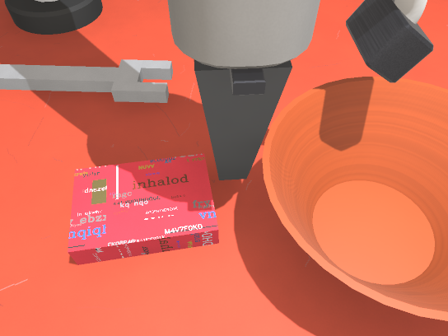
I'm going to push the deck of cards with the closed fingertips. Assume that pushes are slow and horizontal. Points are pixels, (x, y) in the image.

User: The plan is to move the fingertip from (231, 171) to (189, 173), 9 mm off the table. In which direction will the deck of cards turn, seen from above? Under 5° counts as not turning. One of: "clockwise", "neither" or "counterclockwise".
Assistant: counterclockwise
